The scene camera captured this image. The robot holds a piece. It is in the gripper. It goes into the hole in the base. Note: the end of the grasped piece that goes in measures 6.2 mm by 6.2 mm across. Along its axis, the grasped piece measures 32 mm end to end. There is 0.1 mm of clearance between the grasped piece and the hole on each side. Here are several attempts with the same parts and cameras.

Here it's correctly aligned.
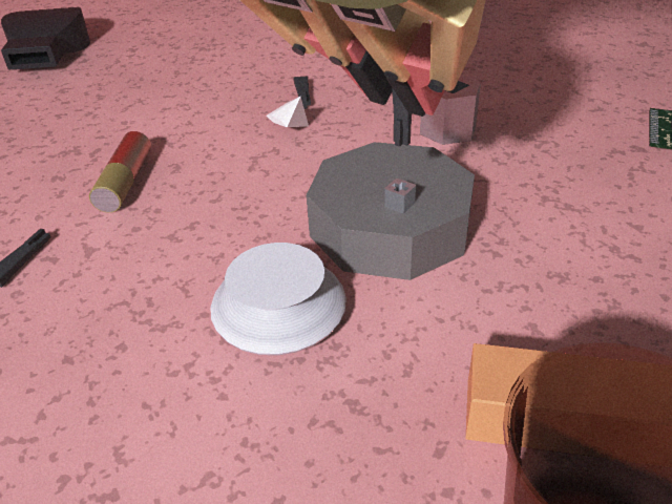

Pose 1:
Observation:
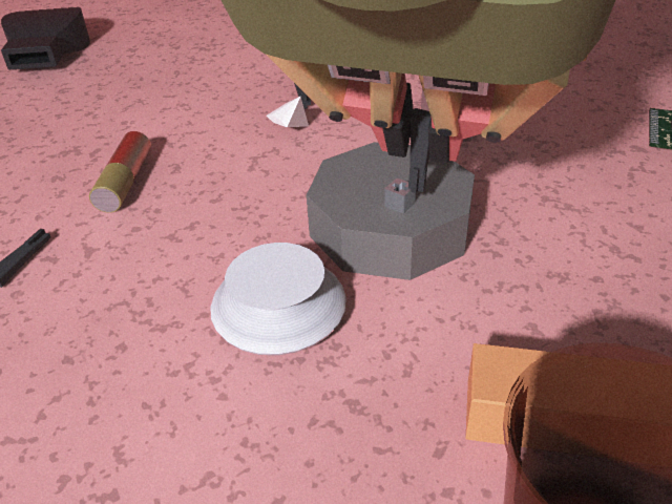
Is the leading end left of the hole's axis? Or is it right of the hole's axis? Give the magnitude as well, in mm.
Right, 6.2 mm
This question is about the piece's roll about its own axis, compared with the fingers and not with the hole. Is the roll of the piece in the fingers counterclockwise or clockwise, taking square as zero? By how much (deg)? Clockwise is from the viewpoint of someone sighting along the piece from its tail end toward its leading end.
Clockwise, 13.3°

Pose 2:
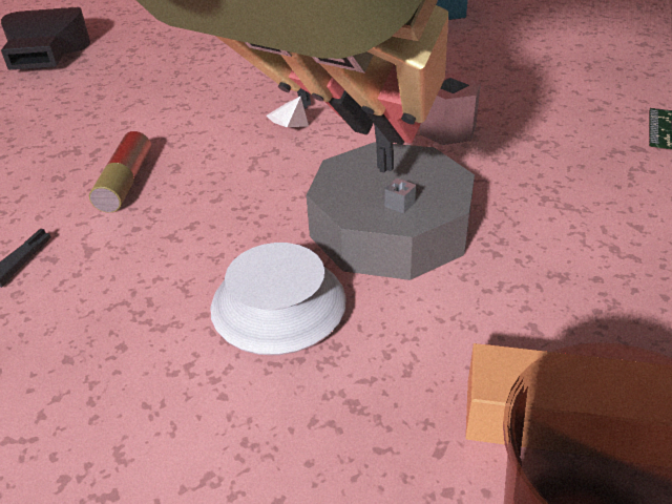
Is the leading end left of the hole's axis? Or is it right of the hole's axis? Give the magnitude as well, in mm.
Left, 5.9 mm
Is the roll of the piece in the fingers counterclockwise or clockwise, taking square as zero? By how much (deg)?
Counterclockwise, 7.2°

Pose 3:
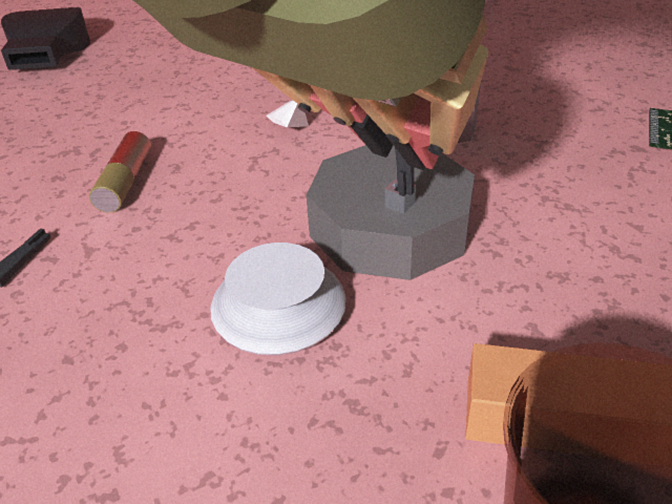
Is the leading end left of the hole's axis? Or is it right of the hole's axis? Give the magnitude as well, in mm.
Right, 2.1 mm
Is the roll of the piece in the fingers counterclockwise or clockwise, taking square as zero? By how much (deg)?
0.0°

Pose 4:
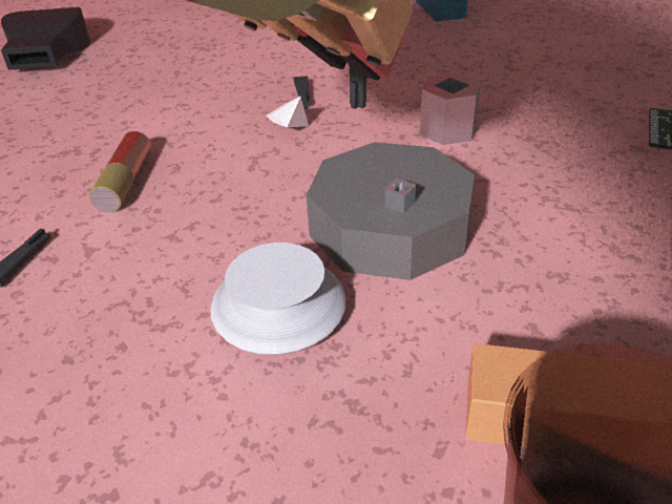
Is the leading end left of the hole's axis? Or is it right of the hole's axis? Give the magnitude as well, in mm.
Left, 16.3 mm
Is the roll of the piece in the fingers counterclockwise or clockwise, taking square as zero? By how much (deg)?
0.0°

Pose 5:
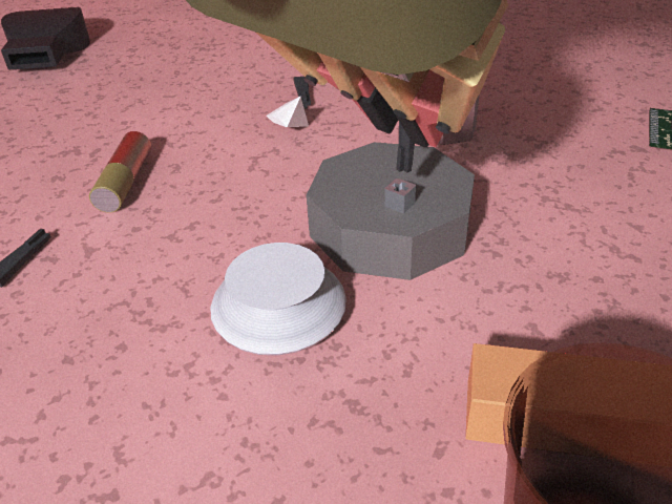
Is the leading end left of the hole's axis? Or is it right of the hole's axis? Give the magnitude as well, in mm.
Right, 1.2 mm
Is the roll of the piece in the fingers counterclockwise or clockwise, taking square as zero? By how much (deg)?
Clockwise, 19.7°

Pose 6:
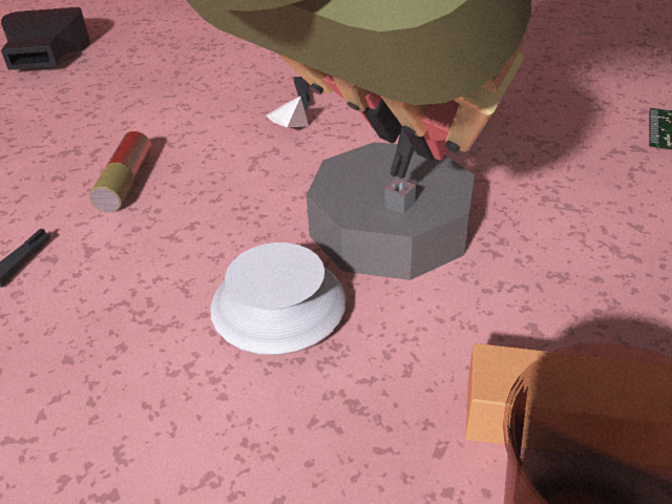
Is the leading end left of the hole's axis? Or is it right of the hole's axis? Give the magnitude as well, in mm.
Left, 1.2 mm
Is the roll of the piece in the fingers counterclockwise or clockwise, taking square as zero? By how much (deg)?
Clockwise, 15.8°

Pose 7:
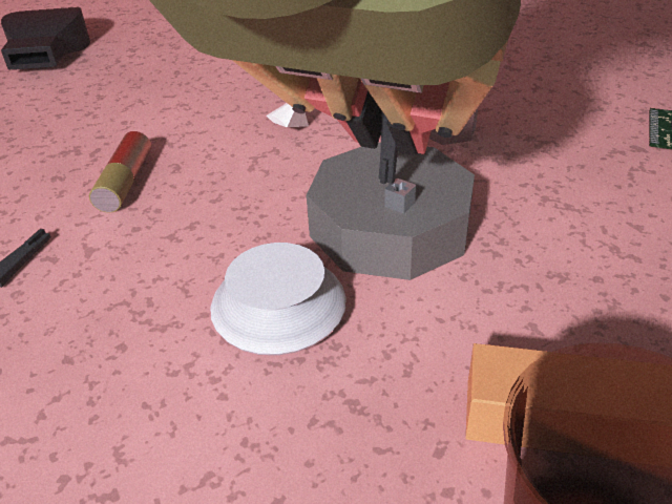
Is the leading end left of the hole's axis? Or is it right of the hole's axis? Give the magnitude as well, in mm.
Left, 5.4 mm
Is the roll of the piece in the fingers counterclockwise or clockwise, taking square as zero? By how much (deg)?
Clockwise, 14.5°
